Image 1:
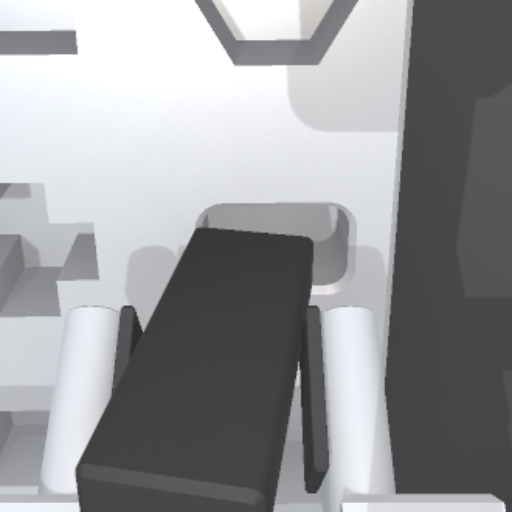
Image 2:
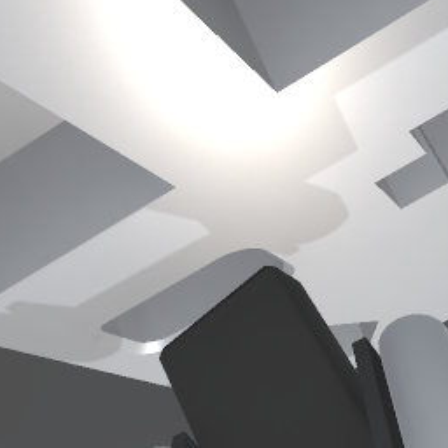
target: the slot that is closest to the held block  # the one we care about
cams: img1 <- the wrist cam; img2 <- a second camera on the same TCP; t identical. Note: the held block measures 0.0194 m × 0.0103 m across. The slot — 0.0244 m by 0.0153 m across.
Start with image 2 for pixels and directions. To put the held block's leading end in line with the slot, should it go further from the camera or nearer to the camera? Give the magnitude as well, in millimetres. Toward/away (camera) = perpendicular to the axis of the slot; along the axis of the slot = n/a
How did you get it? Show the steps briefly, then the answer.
Image 2: leading end at (228, 314), slot at (196, 304)
Image 1: leading end at (253, 256), slot at (275, 250)
Let g be the gap along the axis, d the offset away from image 2's camera, and s the offset to the right in image 2
s ≈ 3.6 mm
In image 2 it looks 2.5 mm out along the axis: 0.93 g + 0.37 d - 0.01 s = 2.5
In image 1 it looks 0.8 mm out along the axis: 0.51 g - 0.77 d - 0.39 s = 0.8
Solving: g = 3.1 mm, d = -0.8 mm
=> Further, 0.8 mm
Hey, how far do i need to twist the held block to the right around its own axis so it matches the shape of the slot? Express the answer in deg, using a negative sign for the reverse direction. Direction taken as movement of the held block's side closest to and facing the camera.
-1
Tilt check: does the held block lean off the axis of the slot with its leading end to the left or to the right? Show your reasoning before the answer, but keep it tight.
Leading end at (228, 314)
10 mm back along its center line: (264, 382)
If it were straight, that would be at (253, 389)
The difference has a component of 12.9 px to the right
At about 8.09 px/mm, that's 12.9 / 8.09 = 1.6 mm
Its back end leans asin(1.6 / 10) = 9° that way, so its leading end points to the left
=> Left
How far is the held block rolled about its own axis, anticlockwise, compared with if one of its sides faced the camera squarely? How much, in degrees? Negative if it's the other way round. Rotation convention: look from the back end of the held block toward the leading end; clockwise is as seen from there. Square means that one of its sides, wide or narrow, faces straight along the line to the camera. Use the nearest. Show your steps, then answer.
Across its leading end, its midline runs from (178, 355) to (279, 273)
Square to the camera, that would run from (170, 349) to (285, 280)
So it's rolled about 18° anticlockwise
=> 18
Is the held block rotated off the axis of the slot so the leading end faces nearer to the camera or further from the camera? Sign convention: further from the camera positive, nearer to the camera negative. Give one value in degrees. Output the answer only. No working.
5
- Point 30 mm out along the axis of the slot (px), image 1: (284, 371)
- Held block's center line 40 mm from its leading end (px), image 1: (191, 447)
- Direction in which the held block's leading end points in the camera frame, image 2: [-0.44, -0.60, 0.67]
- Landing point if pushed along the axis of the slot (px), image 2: (221, 293)
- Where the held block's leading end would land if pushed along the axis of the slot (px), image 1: (253, 247)
